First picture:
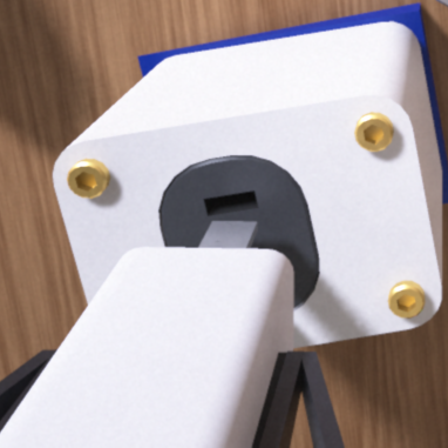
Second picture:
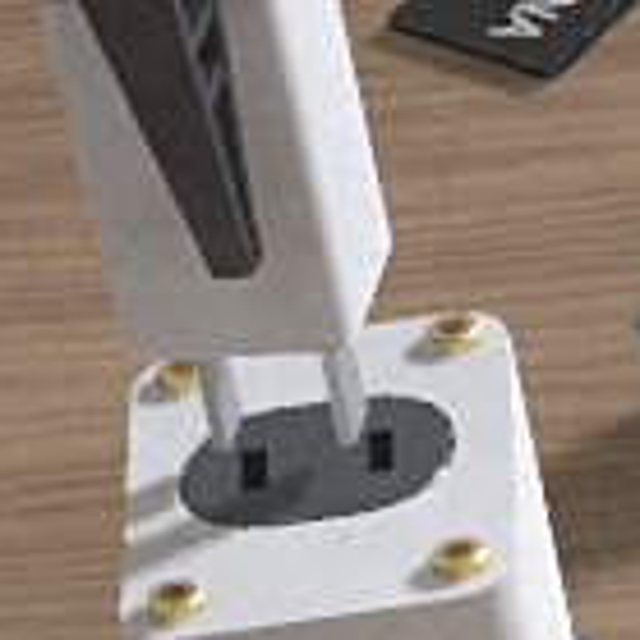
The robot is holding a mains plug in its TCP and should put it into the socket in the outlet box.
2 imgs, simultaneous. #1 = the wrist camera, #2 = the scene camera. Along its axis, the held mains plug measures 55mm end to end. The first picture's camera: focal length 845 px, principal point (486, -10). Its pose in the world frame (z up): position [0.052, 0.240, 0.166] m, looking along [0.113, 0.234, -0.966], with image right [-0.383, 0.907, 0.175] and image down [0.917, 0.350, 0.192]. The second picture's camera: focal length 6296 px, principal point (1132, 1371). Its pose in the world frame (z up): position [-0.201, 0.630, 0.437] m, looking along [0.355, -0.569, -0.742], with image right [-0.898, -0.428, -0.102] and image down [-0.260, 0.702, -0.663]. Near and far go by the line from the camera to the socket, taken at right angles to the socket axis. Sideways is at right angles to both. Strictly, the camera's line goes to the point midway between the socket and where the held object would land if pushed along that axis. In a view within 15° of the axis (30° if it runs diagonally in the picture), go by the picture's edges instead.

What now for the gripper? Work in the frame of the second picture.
Turn the mains plug 12° anticlockwise, as seen from its rear end. Shift the mains plug 1.7 mm to the right. Then slide it straight in.

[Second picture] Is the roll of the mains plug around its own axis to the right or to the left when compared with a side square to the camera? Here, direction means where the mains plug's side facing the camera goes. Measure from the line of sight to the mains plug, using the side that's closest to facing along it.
Left
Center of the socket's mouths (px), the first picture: (240, 242)
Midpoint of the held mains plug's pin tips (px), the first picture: (235, 264)
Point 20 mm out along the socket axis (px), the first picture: (203, 322)
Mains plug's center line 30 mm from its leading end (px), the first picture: (175, 406)
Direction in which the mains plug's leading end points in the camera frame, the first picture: [-0.06, -0.21, 0.98]
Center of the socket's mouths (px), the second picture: (316, 460)
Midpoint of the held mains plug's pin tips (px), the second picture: (292, 432)
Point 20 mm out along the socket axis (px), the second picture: (275, 286)
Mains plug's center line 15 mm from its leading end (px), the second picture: (261, 303)
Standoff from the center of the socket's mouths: 3.4 mm
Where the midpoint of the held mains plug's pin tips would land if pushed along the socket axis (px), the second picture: (299, 462)
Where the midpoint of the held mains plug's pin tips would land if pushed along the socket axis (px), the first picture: (241, 252)
